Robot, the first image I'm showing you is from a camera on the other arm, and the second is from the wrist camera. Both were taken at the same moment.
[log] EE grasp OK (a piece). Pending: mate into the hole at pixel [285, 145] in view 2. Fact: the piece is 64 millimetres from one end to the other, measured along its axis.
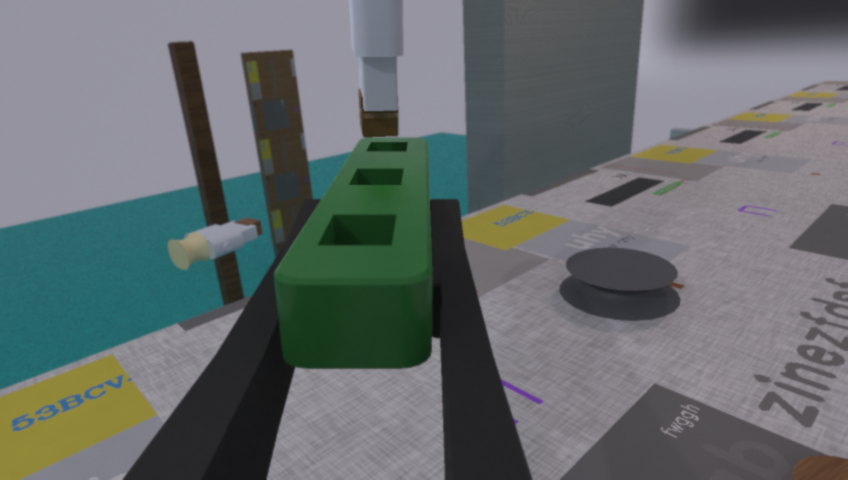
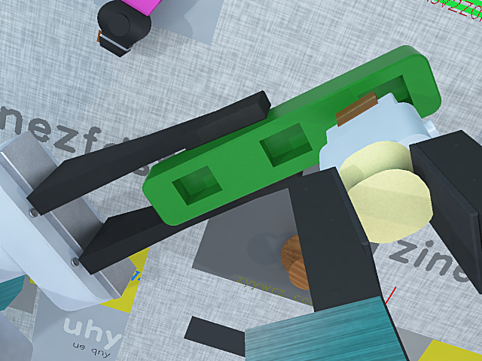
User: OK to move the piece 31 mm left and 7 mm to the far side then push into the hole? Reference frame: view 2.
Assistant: No. Swing the piece's back end 4° right, pivoting on its leading end. Twist it 9° clockwise, as seen from its back end. Then make that move, and guide it straight in.
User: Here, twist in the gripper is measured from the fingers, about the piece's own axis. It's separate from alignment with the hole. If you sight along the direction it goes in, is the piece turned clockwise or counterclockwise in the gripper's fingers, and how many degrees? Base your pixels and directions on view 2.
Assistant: Counterclockwise, 19 degrees
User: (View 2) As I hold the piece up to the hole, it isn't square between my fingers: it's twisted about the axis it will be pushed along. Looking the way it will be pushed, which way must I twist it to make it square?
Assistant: Clockwise
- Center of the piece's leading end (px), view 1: (378, 131)
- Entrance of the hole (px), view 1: (377, 176)
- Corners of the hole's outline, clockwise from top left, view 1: (357, 168), (403, 168), (401, 184), (348, 184)
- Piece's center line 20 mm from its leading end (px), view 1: (376, 66)
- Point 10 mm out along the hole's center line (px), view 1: (376, 138)
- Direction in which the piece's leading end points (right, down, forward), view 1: [0.00, 0.90, 0.43]
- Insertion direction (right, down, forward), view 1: [0.00, 0.93, 0.36]
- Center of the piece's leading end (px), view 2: (361, 113)
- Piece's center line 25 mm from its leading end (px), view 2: (369, 141)
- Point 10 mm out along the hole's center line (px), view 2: (286, 156)
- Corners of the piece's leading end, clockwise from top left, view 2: (336, 112), (372, 91), (386, 113), (351, 134)
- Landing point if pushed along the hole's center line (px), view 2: (358, 107)
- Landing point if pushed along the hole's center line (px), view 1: (379, 152)
